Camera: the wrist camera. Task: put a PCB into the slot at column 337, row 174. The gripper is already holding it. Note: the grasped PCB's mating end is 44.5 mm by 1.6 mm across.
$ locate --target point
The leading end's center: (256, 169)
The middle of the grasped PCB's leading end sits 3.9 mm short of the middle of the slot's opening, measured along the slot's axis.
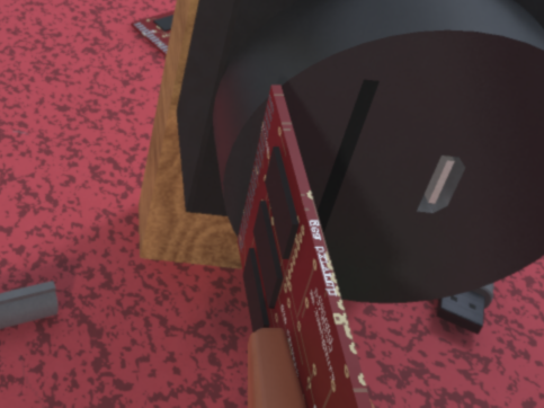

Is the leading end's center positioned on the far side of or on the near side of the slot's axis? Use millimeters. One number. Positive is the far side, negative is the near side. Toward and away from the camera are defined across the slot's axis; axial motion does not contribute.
-9
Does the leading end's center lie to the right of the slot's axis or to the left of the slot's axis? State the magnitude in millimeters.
left, 14 mm
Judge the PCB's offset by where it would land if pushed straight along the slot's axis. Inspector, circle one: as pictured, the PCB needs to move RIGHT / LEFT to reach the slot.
Right
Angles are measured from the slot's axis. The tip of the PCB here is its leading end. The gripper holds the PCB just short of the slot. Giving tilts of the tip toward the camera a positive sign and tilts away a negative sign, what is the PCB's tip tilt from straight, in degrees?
+7°
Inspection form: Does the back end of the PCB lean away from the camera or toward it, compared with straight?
The back end leans 7° away from the camera.
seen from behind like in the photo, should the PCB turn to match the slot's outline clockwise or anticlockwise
clockwise
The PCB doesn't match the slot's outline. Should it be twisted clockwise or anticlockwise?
clockwise
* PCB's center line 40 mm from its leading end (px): (306, 392)
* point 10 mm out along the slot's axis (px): (351, 214)
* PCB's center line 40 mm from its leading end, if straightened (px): (299, 373)
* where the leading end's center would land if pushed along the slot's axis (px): (253, 154)
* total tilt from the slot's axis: 7°
